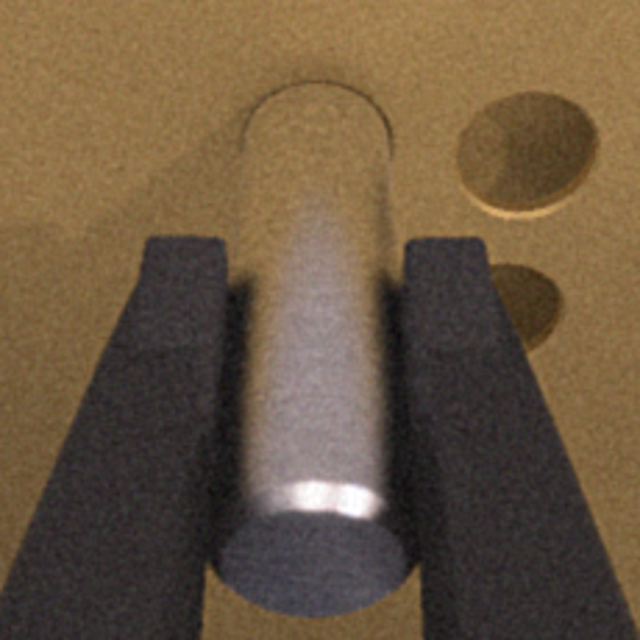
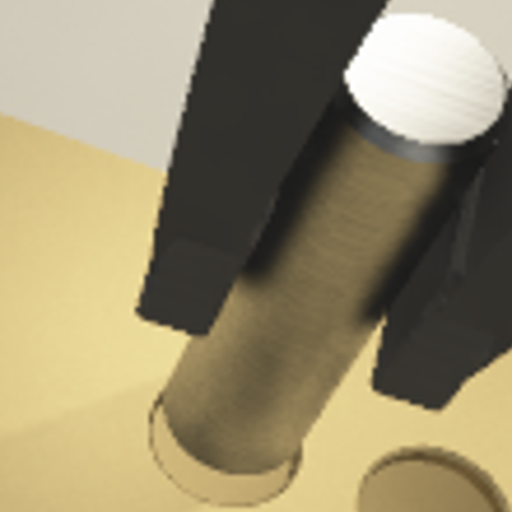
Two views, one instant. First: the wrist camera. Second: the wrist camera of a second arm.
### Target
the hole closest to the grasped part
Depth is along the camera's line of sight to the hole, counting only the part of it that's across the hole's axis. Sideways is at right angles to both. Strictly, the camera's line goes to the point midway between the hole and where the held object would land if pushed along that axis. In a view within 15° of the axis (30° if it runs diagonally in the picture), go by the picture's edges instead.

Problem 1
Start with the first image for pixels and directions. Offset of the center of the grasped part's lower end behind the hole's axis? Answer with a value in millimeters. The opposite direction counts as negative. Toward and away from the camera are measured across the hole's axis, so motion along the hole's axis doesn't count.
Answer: -1.8
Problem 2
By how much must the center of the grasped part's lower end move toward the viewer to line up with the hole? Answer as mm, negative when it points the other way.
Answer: -1.8
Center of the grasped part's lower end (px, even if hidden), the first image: (316, 139)
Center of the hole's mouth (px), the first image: (317, 147)
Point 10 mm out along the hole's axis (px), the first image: (317, 201)
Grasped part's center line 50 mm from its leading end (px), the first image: (313, 501)
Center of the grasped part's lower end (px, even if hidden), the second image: (231, 416)
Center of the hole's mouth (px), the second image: (225, 437)
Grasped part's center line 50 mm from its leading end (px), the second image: (397, 125)
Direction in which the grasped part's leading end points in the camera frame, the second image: [-0.07, 0.46, 0.89]
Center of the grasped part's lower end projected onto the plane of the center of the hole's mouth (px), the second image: (227, 422)
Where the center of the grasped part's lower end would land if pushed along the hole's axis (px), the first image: (316, 133)
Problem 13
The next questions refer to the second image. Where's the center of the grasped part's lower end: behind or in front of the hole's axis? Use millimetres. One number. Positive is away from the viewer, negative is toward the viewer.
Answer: 1.7
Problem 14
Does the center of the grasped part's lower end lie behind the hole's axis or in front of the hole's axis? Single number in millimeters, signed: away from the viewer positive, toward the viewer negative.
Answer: 1.7
